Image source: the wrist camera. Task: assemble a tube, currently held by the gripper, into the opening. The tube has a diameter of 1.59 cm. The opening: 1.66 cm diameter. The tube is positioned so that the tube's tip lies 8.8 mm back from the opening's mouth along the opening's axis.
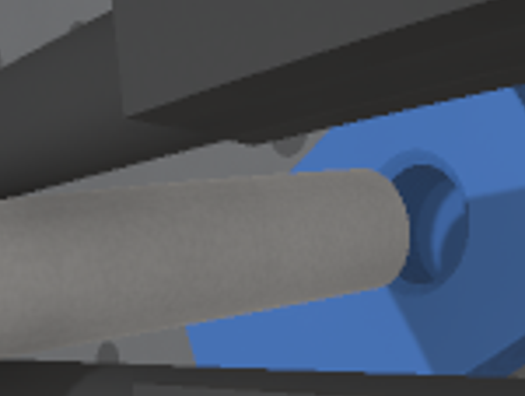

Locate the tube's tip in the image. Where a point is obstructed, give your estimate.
(365, 228)
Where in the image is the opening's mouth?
(413, 222)
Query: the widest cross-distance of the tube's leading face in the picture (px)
121 px
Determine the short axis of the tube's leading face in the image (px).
82 px
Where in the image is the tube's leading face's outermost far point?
(325, 220)
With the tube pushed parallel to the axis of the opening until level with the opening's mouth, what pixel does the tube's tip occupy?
(401, 235)
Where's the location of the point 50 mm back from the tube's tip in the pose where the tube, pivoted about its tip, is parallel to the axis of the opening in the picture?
(56, 182)
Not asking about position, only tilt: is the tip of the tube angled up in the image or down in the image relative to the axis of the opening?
up
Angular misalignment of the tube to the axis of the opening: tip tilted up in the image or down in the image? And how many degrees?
up, 11 degrees
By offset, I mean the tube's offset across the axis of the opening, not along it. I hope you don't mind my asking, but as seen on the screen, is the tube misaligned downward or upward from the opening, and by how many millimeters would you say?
Downward, 2 mm
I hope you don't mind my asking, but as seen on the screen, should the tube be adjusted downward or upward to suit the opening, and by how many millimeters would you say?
Upward, 2 mm
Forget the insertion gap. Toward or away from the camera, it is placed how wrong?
Too far away from the camera
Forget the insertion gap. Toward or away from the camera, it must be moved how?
Toward the camera
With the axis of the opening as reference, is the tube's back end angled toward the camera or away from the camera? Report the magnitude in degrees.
0 degrees
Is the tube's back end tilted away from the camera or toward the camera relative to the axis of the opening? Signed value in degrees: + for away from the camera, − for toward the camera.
0
